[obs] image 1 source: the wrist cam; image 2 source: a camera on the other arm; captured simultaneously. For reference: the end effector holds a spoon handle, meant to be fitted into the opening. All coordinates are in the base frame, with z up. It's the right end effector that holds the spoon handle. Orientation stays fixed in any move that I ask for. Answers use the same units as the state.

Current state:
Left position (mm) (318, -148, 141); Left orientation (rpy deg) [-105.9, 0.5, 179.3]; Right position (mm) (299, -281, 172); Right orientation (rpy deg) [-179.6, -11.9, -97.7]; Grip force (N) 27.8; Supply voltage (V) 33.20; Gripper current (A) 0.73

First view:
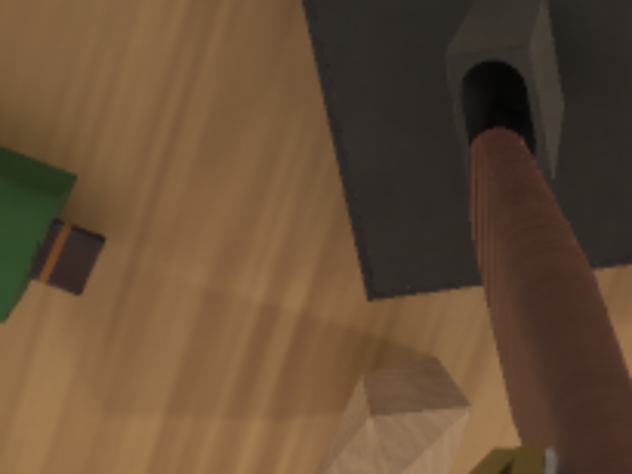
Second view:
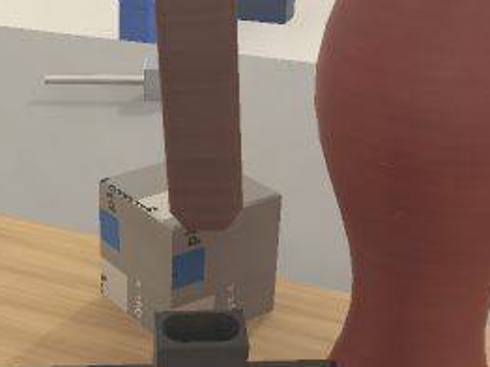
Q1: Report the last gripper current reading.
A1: 0.73 A
